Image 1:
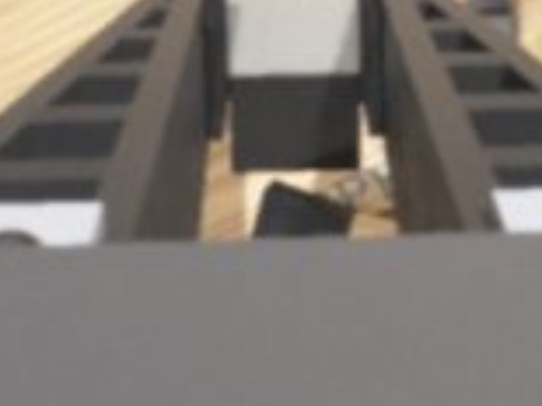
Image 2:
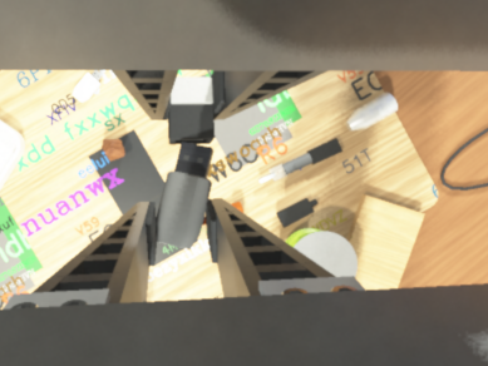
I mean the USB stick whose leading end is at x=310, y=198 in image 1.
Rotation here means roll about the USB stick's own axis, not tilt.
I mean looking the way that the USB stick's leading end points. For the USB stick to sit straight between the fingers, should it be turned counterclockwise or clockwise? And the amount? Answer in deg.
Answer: clockwise, 12.2°
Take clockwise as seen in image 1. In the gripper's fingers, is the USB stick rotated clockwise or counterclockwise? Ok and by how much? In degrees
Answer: clockwise, 12.2°
